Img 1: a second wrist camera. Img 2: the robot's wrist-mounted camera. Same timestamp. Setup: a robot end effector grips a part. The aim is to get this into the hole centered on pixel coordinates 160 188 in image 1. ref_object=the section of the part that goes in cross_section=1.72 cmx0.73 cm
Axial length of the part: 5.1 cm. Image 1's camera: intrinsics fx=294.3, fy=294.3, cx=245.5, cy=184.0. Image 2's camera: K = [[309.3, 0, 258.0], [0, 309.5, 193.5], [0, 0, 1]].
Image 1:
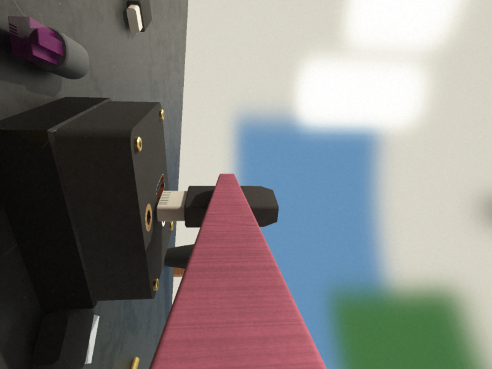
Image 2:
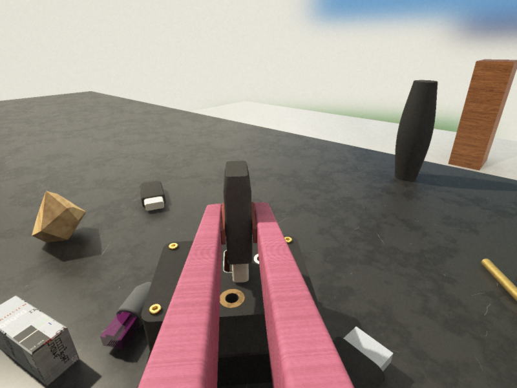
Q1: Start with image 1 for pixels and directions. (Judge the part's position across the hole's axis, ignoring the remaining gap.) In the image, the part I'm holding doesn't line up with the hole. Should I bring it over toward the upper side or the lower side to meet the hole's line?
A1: upper
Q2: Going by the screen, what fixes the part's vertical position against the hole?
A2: Bring it higher
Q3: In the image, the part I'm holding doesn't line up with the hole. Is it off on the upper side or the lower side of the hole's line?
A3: lower
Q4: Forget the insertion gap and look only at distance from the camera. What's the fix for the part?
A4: Move it away from the camera.
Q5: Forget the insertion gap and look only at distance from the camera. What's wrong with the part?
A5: Too close to the camera.
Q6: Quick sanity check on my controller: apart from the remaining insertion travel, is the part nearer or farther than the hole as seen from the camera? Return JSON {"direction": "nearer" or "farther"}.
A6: {"direction": "nearer"}
